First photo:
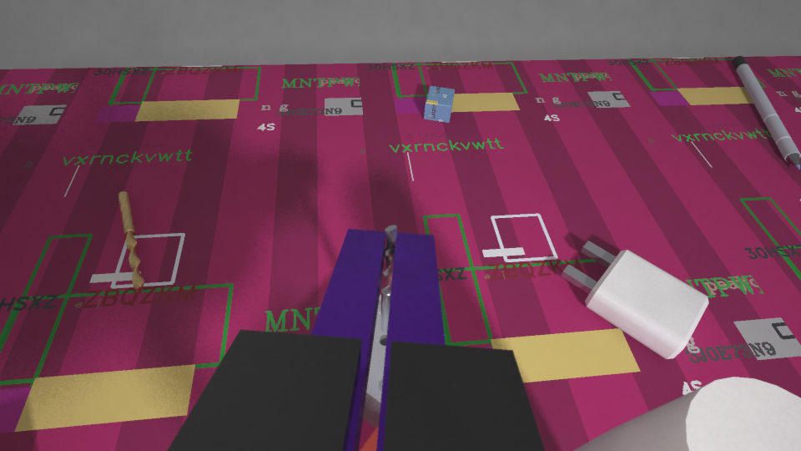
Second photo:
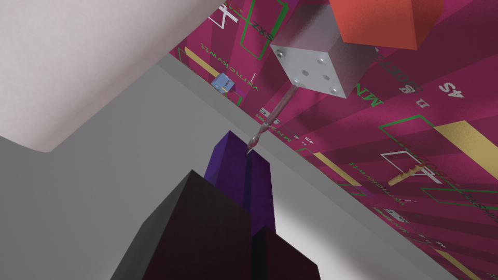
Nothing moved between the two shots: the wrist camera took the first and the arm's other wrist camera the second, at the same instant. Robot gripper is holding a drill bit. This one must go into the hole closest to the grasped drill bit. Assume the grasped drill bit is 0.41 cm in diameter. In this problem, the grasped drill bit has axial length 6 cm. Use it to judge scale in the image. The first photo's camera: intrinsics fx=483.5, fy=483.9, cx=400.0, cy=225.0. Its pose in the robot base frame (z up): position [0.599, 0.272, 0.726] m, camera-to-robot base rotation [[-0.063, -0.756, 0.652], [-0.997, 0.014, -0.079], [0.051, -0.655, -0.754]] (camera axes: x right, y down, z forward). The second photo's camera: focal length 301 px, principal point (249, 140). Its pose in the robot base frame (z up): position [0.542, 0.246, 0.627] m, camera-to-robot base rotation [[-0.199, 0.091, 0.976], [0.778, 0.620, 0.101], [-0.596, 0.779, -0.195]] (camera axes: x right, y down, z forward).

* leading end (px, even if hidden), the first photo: (385, 328)
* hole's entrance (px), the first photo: (385, 340)
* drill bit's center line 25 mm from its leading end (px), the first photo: (387, 293)
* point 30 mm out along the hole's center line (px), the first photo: (387, 300)
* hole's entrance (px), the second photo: (305, 73)
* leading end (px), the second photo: (295, 86)
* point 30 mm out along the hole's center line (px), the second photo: (273, 115)
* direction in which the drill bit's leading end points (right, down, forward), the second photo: [0.60, -0.78, 0.19]
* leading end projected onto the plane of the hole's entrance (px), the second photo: (305, 73)
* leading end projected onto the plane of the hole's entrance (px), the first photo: (384, 340)

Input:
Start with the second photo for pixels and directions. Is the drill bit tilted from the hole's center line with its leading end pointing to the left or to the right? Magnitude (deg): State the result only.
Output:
0 degrees

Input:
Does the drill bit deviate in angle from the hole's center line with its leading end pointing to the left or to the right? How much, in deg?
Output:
0 degrees

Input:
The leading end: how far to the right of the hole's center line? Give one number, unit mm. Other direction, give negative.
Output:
+0.2

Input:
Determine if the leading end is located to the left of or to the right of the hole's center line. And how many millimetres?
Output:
0.2 mm right
